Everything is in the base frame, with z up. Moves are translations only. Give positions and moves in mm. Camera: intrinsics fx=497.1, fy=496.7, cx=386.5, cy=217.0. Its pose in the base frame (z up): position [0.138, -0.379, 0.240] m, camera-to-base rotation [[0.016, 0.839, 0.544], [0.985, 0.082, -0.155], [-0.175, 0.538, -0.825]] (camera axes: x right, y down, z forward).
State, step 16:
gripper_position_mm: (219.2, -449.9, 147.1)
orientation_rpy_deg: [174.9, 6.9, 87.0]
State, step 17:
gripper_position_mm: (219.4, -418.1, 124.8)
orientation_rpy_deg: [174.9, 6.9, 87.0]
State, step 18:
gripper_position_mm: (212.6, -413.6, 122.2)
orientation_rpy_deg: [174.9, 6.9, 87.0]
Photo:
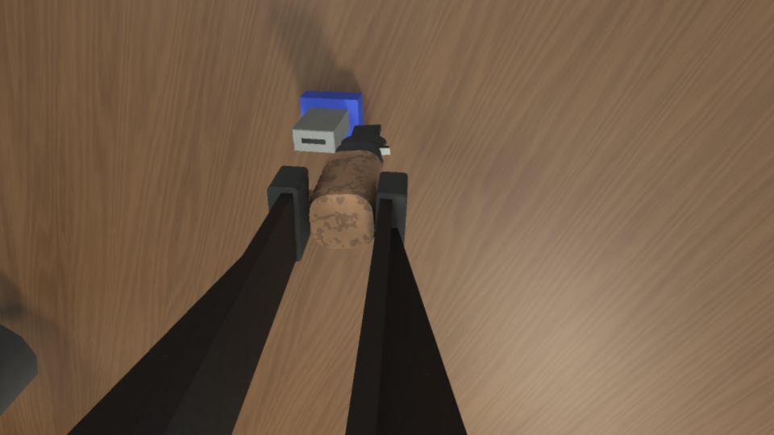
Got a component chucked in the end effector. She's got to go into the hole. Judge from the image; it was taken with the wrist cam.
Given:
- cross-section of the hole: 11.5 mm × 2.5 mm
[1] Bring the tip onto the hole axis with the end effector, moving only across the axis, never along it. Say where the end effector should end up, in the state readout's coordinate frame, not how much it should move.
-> (225.9, -442.0, 122.2)
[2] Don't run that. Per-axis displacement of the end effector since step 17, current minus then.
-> (-6.8, 4.5, -2.6)
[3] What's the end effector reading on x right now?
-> 212.6 mm
